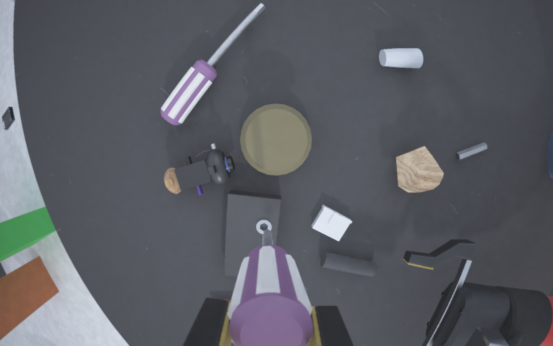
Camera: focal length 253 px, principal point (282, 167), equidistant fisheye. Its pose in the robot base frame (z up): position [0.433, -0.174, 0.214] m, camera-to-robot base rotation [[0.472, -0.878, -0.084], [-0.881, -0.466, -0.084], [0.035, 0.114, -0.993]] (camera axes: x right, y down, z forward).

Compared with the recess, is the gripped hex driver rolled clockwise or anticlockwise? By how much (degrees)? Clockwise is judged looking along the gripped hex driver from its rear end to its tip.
Can't tell exactly from this view: somewhere between 5 degrees clockwise and 26 degrees anticlockwise. A closer look or another angle would help.

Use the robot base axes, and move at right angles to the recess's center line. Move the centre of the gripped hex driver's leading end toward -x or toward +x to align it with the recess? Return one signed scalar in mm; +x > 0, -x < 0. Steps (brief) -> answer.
Move to the right ≈ -3.0 mm, along [0.39, -0.92, 0.00]
Move away from the viewer ≈ 4.2 mm, along [-0.92, -0.39, 0.00]
x: -3.0 × 0.39 + 4.2 × -0.92 = -5.0 mm
Answer: -5.0

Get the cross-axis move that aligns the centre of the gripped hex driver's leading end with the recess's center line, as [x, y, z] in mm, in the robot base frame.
[-5.1, 1.2, 0.0]

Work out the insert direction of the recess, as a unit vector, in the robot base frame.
[0.00, 0.00, -1.00]

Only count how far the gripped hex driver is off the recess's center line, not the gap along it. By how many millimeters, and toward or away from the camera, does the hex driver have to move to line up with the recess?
4.2 mm away from the camera.

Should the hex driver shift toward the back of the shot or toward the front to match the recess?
Toward the back

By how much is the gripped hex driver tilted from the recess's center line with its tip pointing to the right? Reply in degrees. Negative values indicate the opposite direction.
-1

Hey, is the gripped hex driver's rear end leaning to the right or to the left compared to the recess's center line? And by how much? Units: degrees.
1 degree right

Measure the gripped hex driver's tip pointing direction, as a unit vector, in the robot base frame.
[-0.16, -0.05, -0.99]

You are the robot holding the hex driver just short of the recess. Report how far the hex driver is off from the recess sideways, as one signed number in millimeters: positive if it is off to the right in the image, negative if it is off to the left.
+3.0 mm

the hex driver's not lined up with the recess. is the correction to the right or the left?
to the left

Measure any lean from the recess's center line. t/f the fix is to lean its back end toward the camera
false

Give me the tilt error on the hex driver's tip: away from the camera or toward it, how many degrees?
Away from the camera, 9°
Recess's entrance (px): (263, 227)
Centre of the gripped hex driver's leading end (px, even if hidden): (267, 233)
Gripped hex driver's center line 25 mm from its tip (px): (267, 241)
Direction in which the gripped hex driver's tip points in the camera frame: [-0.06, 0.05, 1.00]
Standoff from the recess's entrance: 24.1 mm
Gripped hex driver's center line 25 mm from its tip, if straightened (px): (266, 247)
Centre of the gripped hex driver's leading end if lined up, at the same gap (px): (262, 238)
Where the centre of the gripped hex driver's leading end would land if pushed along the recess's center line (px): (268, 222)
